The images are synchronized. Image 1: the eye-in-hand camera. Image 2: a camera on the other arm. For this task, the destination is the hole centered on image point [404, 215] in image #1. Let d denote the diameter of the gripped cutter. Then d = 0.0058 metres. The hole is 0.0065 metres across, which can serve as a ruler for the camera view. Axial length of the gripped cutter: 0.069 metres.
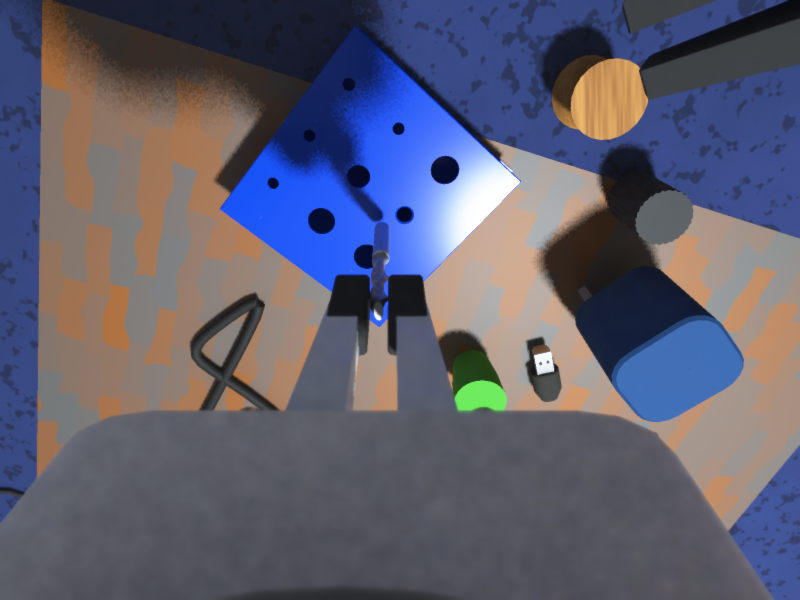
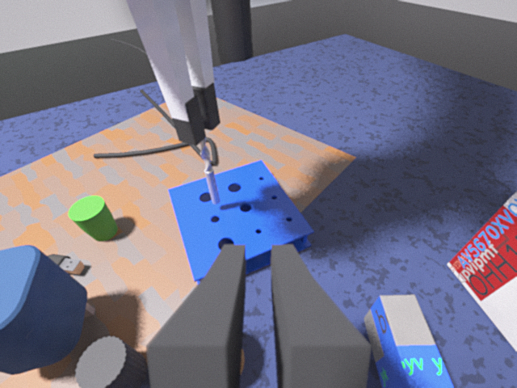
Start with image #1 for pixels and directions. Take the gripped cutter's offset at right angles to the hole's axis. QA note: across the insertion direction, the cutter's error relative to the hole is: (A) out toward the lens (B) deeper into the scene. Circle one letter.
B
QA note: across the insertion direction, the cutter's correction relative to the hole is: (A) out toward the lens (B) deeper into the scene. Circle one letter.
A
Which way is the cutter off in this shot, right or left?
It's off to the left.
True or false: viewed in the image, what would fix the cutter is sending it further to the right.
True
